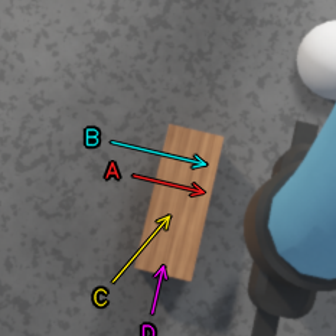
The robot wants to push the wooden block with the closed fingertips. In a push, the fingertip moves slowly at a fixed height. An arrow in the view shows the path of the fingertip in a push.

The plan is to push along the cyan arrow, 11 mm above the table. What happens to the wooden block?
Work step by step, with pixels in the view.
The push goes from [111, 142] to [205, 164].
In the view, it goes mostly right.
The center of mass is at [179, 204].
The push's line passes above the center of mass.
Pushing right, above the center of mass, turns it clockwise.
Answer: It slides, and turns clockwise by about 35° (seen from above).
